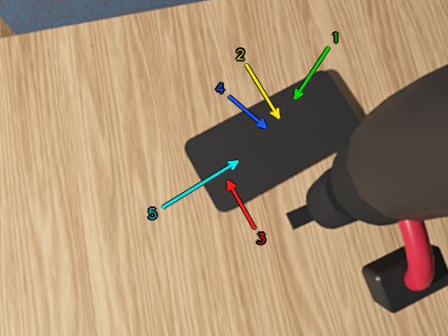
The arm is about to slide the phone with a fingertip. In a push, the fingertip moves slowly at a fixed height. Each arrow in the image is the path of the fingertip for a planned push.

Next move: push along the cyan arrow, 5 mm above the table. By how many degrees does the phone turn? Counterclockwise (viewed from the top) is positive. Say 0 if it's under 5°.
0
